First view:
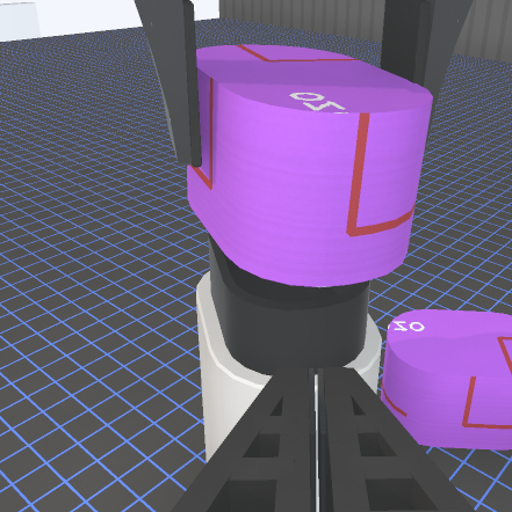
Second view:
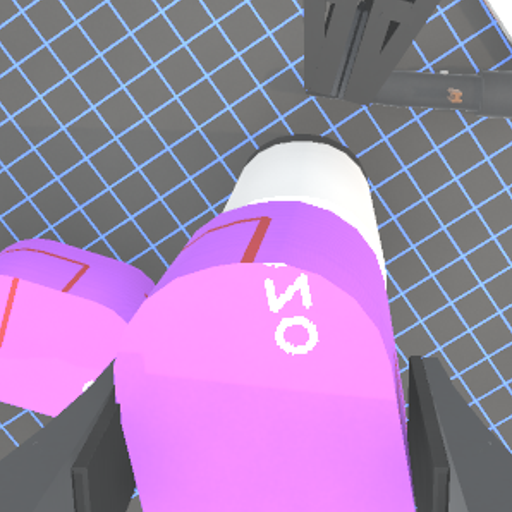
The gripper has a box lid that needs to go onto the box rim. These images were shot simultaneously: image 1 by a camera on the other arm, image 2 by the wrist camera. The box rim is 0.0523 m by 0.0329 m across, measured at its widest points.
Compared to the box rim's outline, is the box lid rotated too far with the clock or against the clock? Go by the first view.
against
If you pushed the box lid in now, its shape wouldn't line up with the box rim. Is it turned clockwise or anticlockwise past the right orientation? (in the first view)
It's turned anticlockwise past it.
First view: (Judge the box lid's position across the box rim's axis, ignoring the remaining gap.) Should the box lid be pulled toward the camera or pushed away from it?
pushed
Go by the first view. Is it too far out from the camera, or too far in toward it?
Too far in toward the camera, 8 mm.
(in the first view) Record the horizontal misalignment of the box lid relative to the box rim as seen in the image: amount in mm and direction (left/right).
1 mm right
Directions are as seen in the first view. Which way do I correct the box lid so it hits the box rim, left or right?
left
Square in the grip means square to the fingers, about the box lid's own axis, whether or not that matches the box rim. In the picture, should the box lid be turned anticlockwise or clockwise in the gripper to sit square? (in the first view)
clockwise
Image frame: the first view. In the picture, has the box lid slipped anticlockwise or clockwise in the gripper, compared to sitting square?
anticlockwise
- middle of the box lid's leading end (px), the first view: (291, 218)
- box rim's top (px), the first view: (284, 248)
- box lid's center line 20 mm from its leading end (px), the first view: (297, 129)
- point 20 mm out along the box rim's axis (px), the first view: (285, 169)
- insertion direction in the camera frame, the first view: [-0.03, 0.89, 0.45]
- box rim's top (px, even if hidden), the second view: (288, 366)
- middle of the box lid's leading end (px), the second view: (289, 355)
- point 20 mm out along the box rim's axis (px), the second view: (282, 423)
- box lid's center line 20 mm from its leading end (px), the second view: (276, 415)
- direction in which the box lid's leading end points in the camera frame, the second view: [0.05, -0.21, 0.98]
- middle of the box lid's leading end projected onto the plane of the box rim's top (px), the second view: (292, 327)
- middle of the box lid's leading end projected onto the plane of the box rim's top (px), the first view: (290, 266)
